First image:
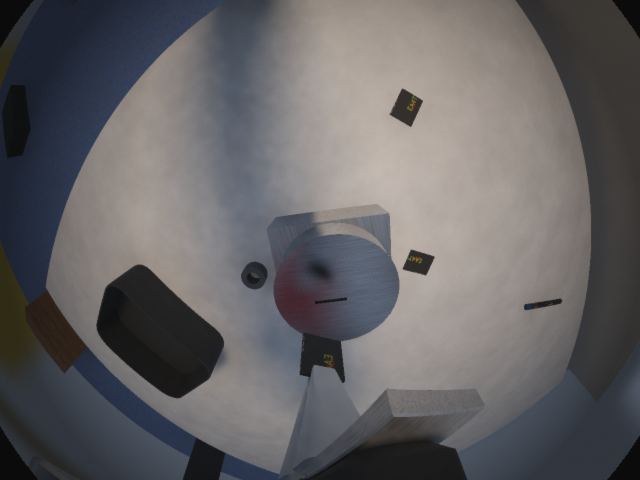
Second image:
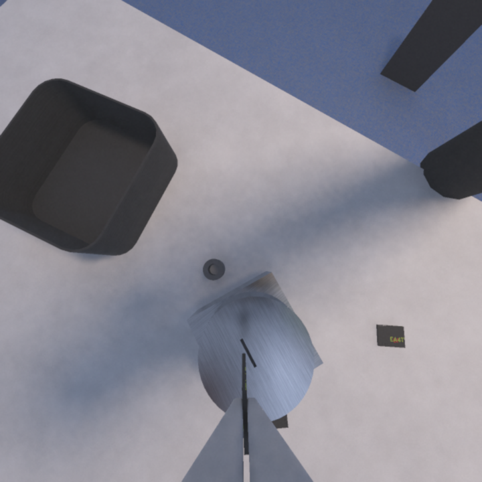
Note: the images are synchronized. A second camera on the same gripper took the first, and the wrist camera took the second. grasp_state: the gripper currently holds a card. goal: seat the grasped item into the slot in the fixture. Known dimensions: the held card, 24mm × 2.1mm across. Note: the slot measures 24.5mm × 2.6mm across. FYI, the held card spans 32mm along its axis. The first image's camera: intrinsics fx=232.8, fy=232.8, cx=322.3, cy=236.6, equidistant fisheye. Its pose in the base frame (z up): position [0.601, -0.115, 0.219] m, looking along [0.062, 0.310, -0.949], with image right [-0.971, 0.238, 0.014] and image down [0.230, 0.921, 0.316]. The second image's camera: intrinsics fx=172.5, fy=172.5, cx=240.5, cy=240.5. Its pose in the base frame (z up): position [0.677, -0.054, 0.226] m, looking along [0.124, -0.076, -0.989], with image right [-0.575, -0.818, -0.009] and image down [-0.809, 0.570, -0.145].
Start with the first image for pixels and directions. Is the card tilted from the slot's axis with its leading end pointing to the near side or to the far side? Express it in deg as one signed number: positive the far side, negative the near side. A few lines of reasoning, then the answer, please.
Leading end at [322, 337]
20 mm back along its center line: [322, 361]
If it were straight, that would be at [322, 361]
The difference has a component of 0.0 px to the far side
At about 1.15 px/mm, that's 0.0 / 1.15 = 0.0 mm
Its rear end leans asin(0.0 / 20) = 0° that way
So: 0

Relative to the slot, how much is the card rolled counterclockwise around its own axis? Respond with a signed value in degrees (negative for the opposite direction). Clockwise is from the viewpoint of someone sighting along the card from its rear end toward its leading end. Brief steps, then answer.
Across its leading end, its midline runs from [303, 333] to [340, 342]
Matched to the slot, that would run from [302, 339] to [341, 335]
So it's rolled about 27° clockwise
So: -27
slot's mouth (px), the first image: [330, 300]
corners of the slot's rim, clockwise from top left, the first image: [314, 301], [346, 297], [347, 300], [315, 304]
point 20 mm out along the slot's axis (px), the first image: [332, 316]
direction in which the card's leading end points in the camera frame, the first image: [-0.01, -0.32, 0.95]
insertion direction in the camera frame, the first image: [-0.01, -0.32, 0.95]
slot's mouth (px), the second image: [248, 352]
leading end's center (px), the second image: [244, 374]
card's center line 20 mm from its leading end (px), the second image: [245, 400]
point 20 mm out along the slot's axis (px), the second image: [249, 366]
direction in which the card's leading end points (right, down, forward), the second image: [0.01, 0.14, 0.99]
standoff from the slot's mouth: 40.0 mm
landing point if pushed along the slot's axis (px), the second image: [244, 344]
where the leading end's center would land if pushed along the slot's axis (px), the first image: [321, 302]

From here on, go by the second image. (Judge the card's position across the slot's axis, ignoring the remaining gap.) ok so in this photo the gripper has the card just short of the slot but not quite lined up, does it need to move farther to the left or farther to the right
farther to the right

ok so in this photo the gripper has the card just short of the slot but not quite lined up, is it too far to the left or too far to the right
too far to the left
